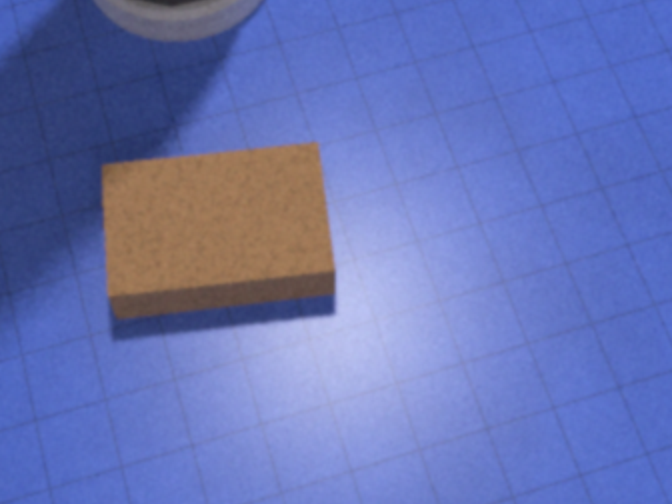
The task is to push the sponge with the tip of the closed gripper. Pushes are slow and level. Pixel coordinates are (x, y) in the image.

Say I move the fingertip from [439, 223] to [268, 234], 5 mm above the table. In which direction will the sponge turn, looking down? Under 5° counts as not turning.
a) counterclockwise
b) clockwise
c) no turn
c
